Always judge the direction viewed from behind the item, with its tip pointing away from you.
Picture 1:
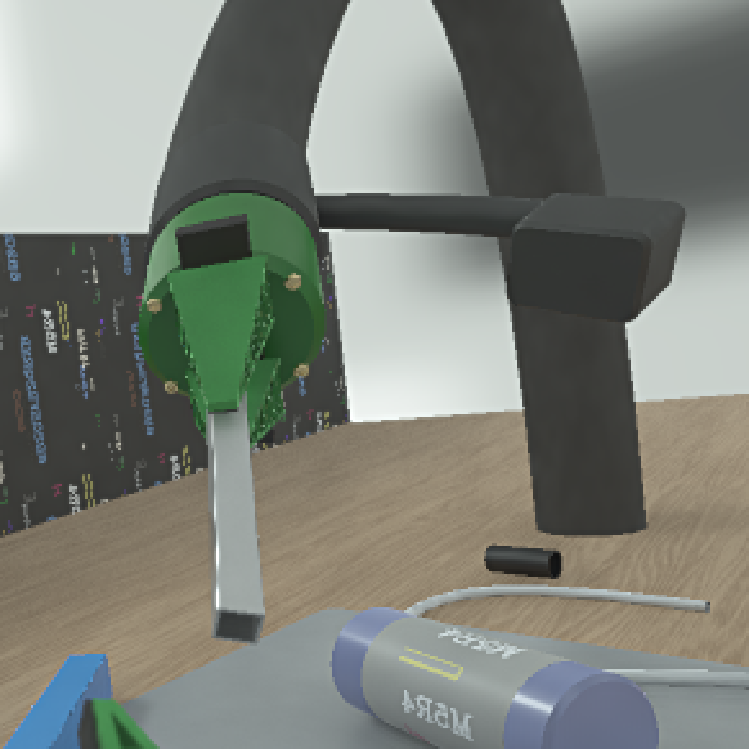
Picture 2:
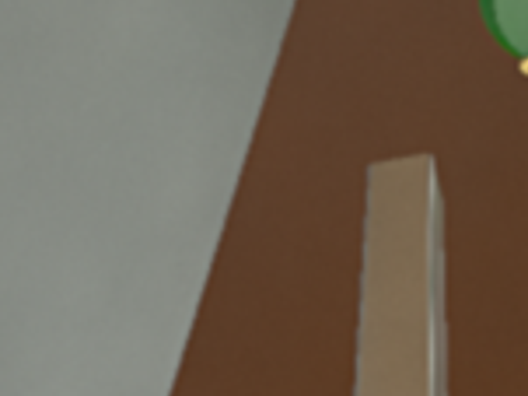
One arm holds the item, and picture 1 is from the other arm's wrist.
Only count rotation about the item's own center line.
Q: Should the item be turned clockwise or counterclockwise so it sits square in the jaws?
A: clockwise

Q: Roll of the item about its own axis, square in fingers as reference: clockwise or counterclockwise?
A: counterclockwise
